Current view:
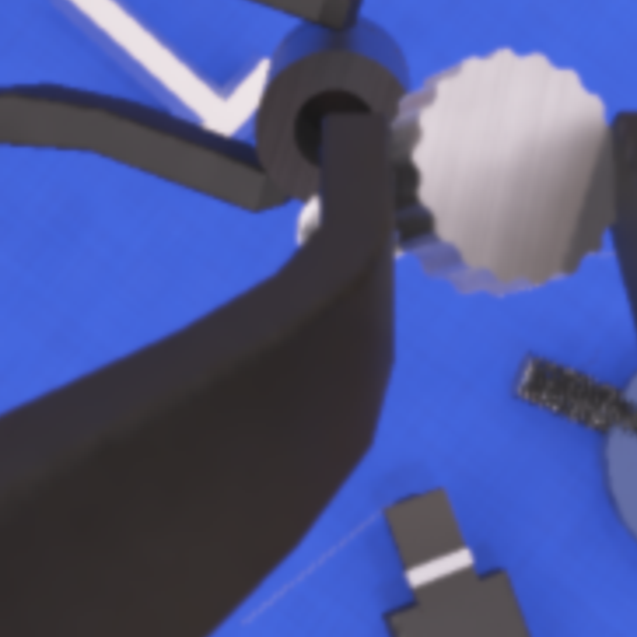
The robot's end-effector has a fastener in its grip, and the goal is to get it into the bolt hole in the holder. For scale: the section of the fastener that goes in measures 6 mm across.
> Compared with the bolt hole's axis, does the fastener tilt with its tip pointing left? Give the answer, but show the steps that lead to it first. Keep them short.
Tip at (333, 232)
20 mm back along its center line: (459, 188)
If it were straight, that would be at (329, 308)
The difference has a component of 131.0 px right
At about 15.87 px/mm, that's 131.0 / 15.87 = 8.3 mm
Its tail end leans asin(8.3 / 20) = 25° that way, so its tip points left
Answer: yes

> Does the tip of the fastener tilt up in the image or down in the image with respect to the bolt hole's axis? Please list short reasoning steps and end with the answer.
Tip at (333, 232)
20 mm back along its center line: (459, 188)
If it were straight, that would be at (329, 308)
The difference has a component of 106.5 px up in the image
At about 15.42 px/mm, that's 106.5 / 15.42 = 6.9 mm
Its tail end leans asin(6.9 / 20) = 20° that way, so its tip points down in the image
Answer: down

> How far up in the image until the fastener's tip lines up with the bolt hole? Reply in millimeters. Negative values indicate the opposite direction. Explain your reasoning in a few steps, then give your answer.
Tip at (333, 232), bolt hole at (335, 130)
Gap along the axis ≈ 28.0 mm
Pushed straight in, it lands at (337, 154)
Its miss has a component of 23.7 px down in the image
Scale that way ≈ 11.62 px/mm
Offset = 23.7 / 11.62 = 2.0 mm
Answer: 2.0

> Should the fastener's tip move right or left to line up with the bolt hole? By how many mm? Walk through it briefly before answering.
Tip at (333, 232), bolt hole at (335, 130)
Gap along the axis ≈ 28.0 mm
Pushed straight in, it lands at (337, 154)
Its miss has a component of 2.3 px right
Scale that way ≈ 11.86 px/mm
Offset = 2.3 / 11.86 = 0.2 mm
Answer: left, 0.2 mm

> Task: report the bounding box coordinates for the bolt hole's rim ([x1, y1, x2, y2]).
[293, 89, 377, 171]

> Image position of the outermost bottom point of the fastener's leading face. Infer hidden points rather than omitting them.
(339, 272)

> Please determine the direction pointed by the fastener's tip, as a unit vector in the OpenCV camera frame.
[-0.44, 0.18, 0.88]

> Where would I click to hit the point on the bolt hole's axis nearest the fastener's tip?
(330, 204)
